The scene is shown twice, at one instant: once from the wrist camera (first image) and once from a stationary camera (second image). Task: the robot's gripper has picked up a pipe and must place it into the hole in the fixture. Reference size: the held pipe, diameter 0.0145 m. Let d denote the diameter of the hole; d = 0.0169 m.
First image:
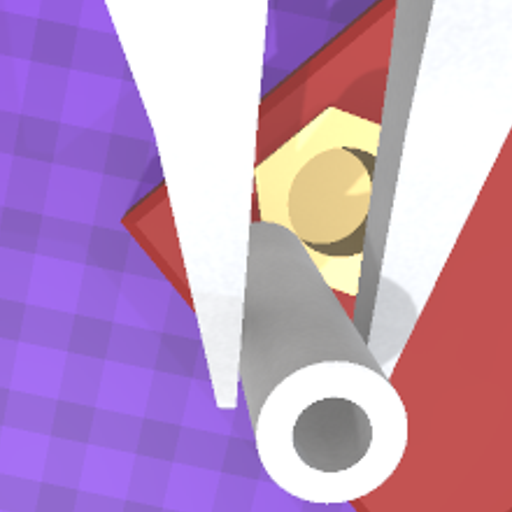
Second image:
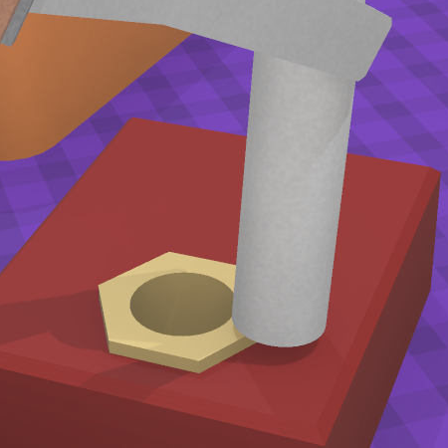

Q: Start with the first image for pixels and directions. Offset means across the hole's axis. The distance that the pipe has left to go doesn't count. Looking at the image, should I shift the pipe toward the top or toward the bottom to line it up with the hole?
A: Shift it toward the top of the image.
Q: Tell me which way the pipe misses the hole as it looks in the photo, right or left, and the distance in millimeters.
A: Left, 12.2 millimeters
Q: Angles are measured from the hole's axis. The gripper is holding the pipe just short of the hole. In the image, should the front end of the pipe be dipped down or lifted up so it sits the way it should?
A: down
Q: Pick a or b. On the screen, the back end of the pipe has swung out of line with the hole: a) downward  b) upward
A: a
